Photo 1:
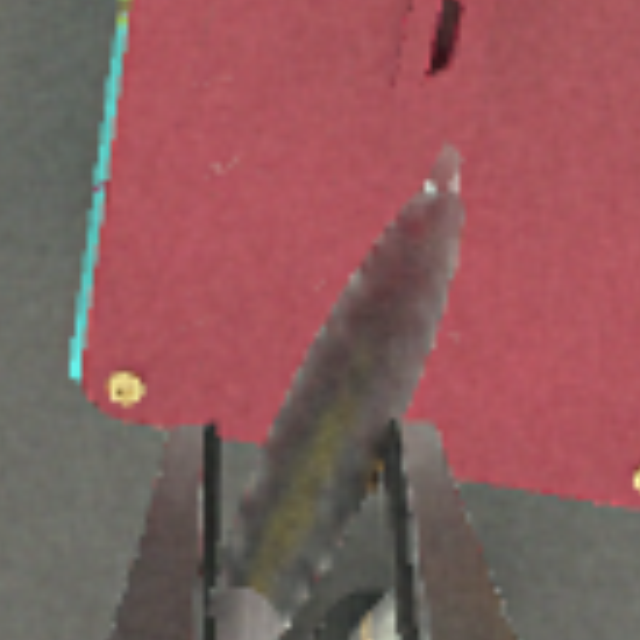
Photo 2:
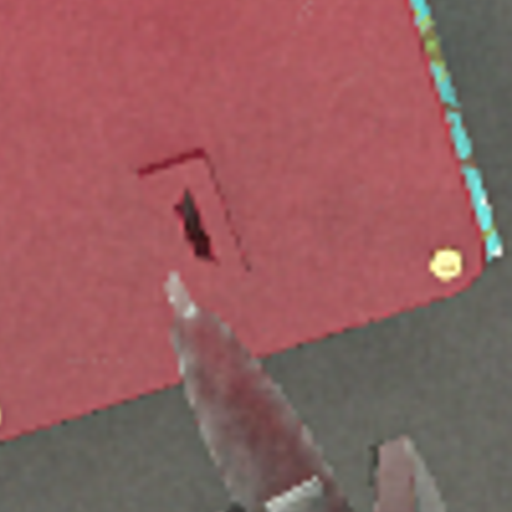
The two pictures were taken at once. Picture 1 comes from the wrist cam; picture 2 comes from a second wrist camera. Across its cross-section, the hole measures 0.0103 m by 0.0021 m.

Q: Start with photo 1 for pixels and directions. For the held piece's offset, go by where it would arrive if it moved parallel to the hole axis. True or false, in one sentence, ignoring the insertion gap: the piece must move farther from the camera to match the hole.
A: False, it must not move farther from the camera.
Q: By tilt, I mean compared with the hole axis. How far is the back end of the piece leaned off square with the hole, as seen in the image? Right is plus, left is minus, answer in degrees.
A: -11°
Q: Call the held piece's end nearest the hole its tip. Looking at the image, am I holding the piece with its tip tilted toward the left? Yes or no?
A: No
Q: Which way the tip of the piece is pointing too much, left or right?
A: It points too much to the right.
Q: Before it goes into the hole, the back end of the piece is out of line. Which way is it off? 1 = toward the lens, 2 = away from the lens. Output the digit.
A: 1
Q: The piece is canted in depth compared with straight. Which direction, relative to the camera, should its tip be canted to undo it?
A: Toward the camera
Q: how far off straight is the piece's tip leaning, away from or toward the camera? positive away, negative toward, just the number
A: +2°
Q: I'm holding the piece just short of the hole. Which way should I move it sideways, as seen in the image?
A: Left.
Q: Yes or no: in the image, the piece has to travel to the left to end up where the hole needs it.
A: Yes
